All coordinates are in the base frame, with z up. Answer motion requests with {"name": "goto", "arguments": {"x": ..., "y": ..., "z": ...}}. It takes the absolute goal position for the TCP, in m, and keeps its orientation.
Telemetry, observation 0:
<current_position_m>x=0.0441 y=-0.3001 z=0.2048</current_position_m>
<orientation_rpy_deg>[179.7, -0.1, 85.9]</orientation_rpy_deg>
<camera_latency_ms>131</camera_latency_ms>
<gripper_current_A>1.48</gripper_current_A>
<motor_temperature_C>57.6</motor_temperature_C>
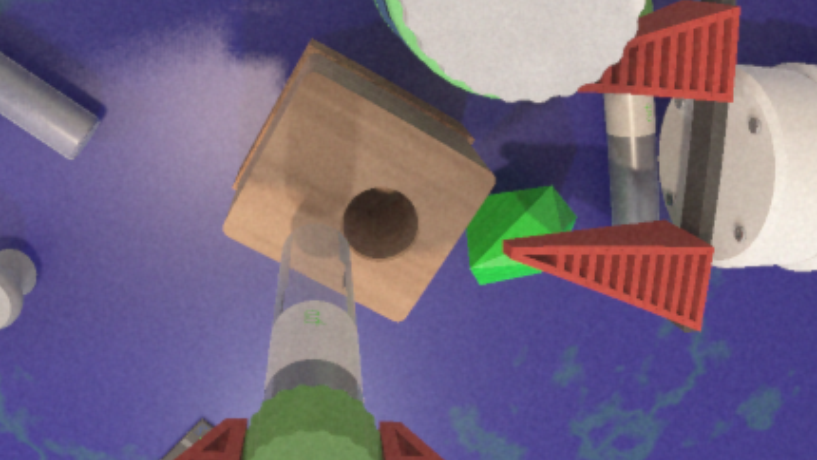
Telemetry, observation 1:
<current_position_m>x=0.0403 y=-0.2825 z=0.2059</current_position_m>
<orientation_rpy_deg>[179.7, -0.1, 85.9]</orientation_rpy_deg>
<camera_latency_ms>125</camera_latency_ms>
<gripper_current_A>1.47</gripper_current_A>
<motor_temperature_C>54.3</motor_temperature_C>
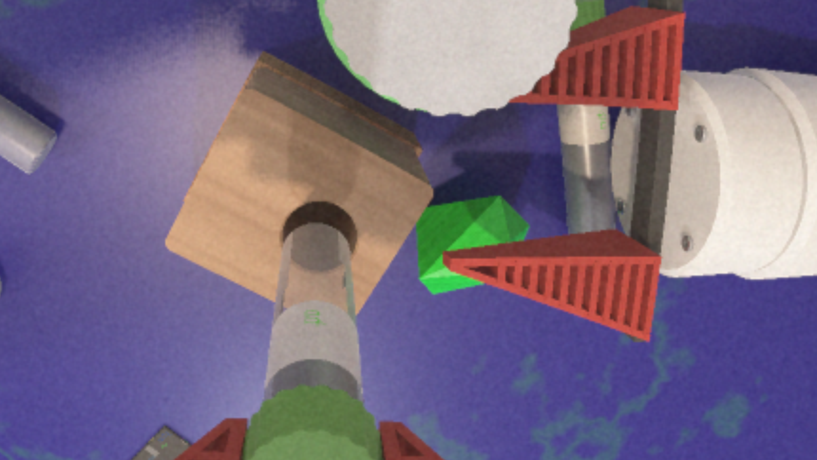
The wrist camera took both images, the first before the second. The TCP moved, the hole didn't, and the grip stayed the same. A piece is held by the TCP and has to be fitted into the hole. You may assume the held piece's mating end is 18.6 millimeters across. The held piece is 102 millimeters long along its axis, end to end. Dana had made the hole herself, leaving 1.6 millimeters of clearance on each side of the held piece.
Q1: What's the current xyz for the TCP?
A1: x=0.0403 y=-0.2825 z=0.2059
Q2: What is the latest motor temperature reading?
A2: 54.3 C
